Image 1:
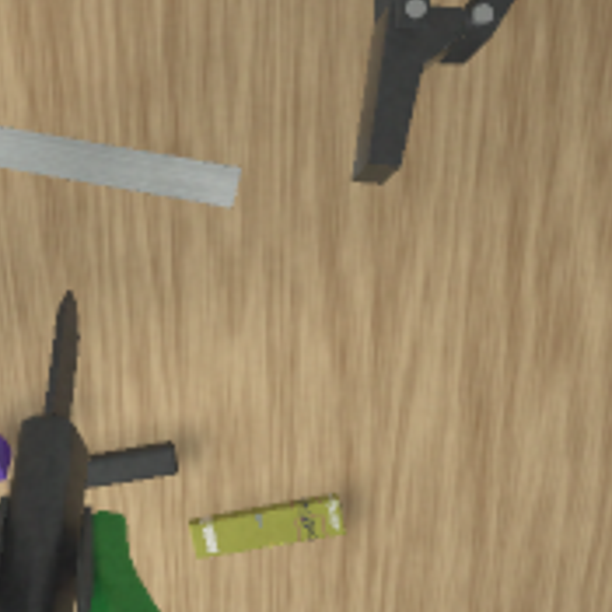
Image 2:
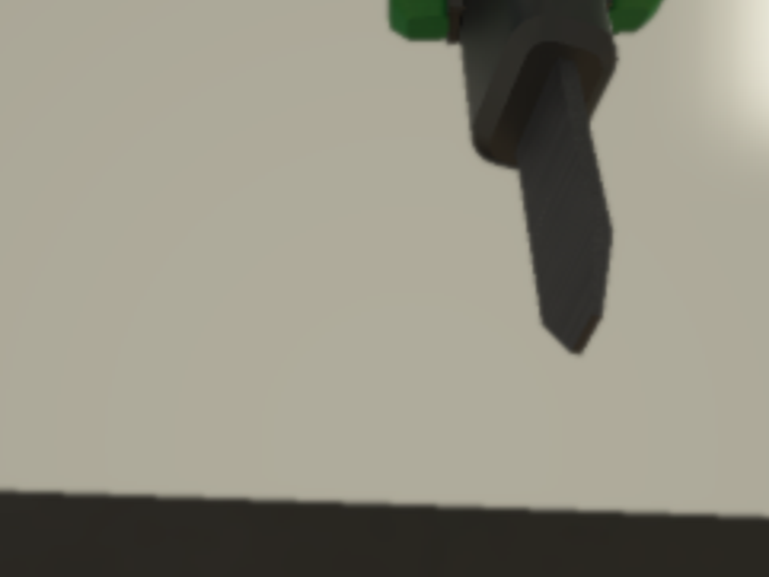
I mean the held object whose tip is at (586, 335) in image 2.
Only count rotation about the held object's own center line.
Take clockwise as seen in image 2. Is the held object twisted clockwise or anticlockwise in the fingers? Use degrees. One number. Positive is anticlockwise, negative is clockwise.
-19.3
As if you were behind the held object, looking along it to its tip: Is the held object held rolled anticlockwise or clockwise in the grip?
anticlockwise
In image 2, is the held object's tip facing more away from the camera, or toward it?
toward
